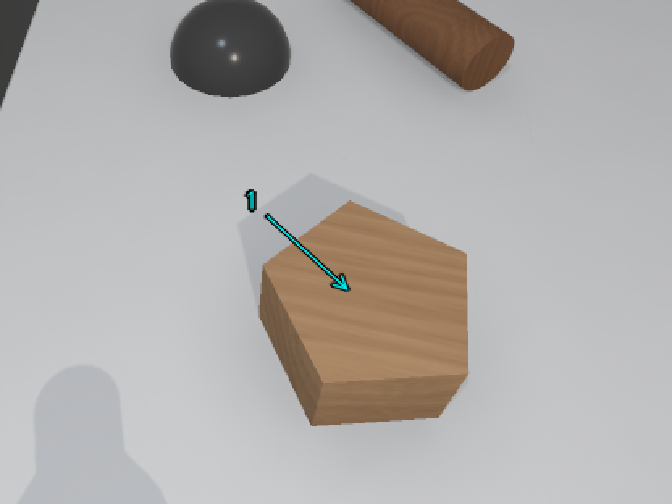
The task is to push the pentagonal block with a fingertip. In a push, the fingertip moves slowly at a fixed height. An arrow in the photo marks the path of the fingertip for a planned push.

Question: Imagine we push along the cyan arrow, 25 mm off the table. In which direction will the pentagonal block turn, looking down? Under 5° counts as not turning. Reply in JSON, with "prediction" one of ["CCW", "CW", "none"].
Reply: {"prediction": "none"}
